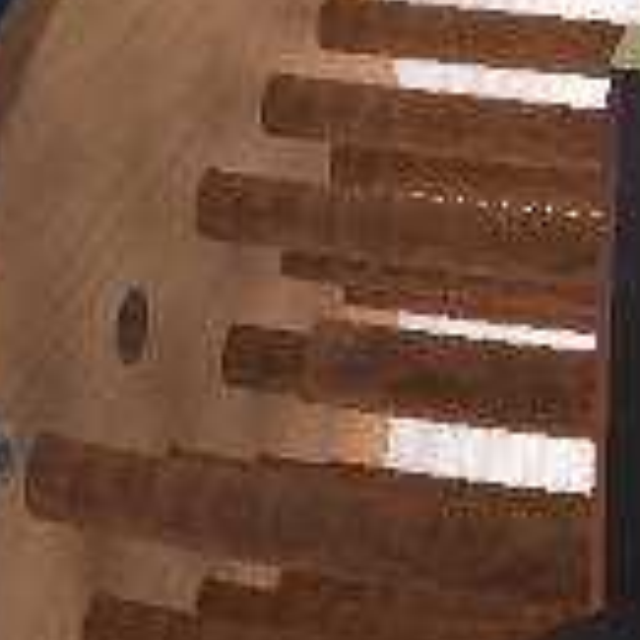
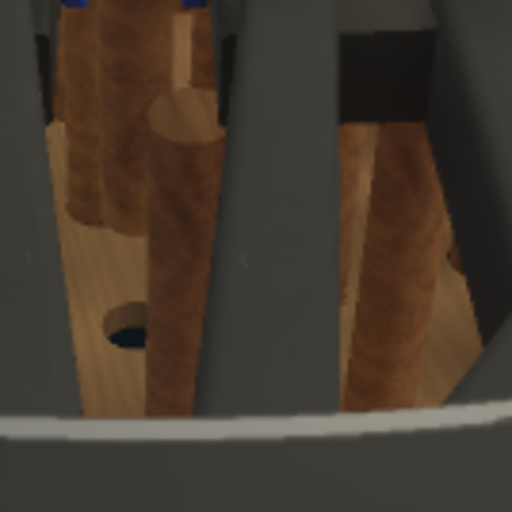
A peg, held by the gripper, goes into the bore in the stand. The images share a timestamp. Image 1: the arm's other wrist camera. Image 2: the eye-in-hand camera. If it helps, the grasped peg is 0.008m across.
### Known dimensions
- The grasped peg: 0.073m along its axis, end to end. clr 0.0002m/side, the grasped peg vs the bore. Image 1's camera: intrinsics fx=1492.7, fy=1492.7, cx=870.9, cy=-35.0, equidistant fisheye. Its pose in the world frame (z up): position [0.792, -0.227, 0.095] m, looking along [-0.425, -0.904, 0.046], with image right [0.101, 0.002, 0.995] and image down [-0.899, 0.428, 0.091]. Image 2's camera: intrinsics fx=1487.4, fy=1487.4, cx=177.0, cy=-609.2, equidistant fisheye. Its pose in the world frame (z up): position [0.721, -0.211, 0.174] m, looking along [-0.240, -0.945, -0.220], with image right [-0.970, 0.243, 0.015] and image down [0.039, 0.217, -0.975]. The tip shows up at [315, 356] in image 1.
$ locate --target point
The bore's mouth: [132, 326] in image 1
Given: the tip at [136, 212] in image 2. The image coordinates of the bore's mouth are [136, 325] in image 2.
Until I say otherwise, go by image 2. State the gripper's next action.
It's lined up and straight, so slide it straight in.
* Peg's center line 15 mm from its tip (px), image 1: [460, 375]
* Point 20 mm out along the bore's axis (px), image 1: [312, 355]
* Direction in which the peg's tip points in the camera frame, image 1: [-1.00, -0.09, -0.04]
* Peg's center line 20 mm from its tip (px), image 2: [135, 82]
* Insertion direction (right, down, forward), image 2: [-0.02, 0.98, 0.22]
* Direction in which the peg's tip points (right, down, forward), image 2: [-0.01, 0.98, 0.22]
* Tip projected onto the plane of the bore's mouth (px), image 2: [136, 325]
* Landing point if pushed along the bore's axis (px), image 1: [132, 326]
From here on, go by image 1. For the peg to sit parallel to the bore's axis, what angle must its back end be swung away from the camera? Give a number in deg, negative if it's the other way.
0.1
